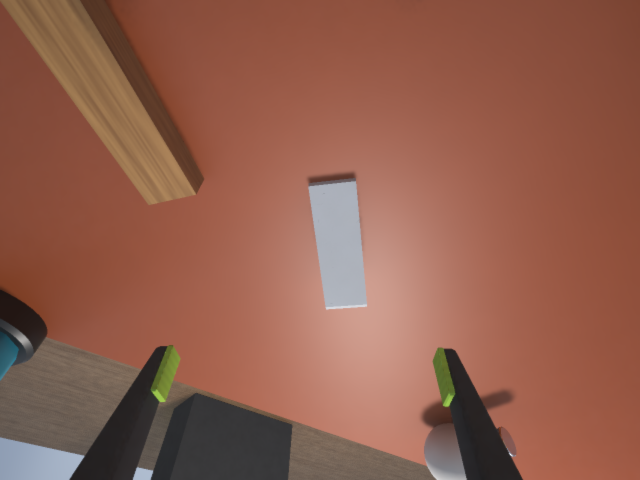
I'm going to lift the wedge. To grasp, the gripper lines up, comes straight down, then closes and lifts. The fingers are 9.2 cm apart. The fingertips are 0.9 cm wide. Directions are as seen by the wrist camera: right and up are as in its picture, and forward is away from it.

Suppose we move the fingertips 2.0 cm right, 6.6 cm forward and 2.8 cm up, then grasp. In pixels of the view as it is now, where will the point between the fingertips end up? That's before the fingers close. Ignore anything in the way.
(345, 261)

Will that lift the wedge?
Yes
